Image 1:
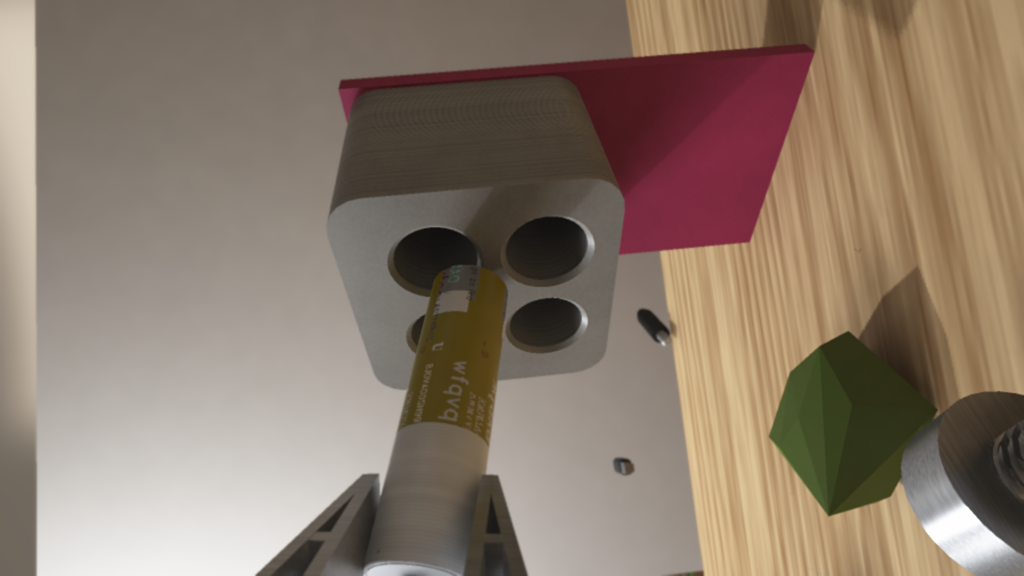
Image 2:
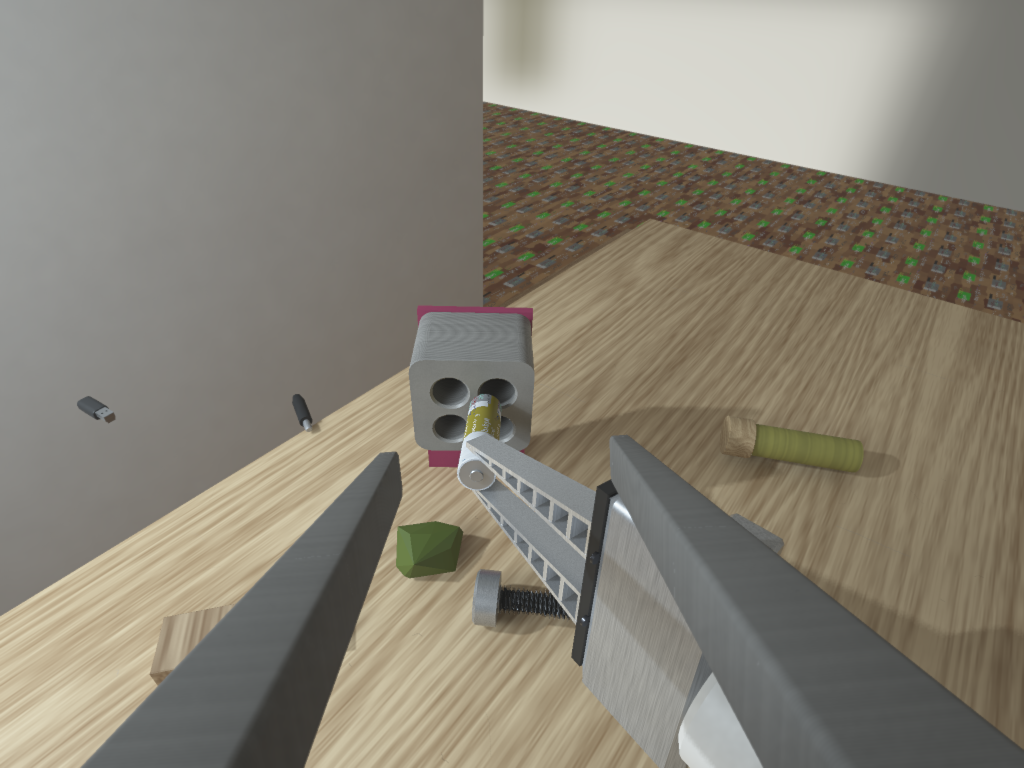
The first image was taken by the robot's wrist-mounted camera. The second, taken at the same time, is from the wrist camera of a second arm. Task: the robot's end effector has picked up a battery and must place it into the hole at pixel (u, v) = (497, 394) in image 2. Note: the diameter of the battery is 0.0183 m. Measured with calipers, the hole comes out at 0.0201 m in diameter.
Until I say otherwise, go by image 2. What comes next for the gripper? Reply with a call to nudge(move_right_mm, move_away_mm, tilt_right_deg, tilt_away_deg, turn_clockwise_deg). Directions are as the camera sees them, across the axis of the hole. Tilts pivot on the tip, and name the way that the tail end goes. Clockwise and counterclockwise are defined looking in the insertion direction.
nudge(6.5, -7.6, 3, 11, 0)
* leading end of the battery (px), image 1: [470, 290]
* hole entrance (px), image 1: [436, 263]
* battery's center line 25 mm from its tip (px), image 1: [454, 376]
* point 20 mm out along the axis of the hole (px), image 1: [437, 326]
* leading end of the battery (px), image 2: [485, 408]
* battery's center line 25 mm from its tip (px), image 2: [482, 430]
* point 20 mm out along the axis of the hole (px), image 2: [497, 417]
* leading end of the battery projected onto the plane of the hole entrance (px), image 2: [485, 404]
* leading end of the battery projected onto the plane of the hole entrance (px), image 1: [470, 280]
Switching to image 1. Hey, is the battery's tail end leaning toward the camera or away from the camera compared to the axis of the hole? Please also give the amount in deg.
3° away
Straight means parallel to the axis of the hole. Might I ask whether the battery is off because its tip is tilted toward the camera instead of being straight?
Yes
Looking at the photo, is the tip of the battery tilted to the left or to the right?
To the right.
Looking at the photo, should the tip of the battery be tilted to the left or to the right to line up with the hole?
To the left.
